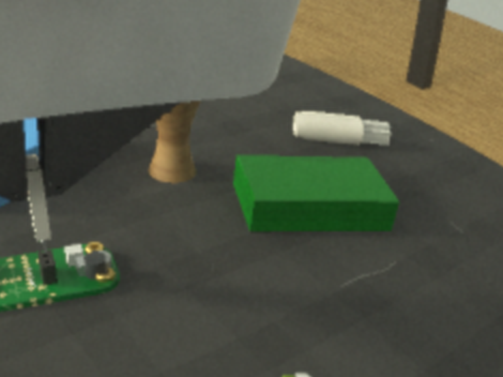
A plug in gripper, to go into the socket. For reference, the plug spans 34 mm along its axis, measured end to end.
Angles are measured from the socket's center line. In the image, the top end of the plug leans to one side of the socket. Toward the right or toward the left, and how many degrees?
Toward the left, 2°
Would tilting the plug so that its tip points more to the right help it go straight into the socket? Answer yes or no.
no
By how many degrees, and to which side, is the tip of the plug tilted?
2° to the right
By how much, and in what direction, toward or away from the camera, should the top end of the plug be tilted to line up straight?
7° away from the camera
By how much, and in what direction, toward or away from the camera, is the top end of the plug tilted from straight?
7° toward the camera
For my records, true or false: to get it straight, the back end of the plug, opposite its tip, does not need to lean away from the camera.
False
